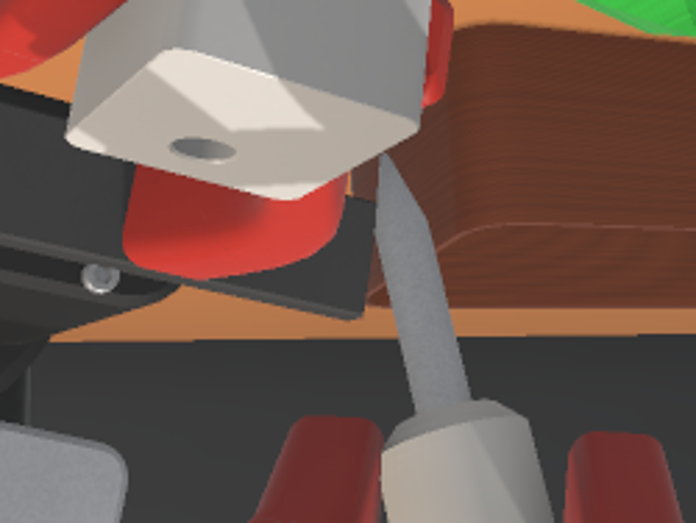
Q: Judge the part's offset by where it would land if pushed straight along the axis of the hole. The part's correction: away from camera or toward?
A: Away from the camera.
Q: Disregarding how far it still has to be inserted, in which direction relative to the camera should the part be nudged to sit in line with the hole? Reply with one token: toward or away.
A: away
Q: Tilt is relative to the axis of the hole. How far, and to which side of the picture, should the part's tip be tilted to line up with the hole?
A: 17° to the right
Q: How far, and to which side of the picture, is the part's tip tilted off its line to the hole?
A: 17° to the left
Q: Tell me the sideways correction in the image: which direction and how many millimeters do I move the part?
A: Left, 15 mm
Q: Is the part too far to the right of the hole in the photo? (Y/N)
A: Y
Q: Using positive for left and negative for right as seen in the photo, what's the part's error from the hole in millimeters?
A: -15 mm
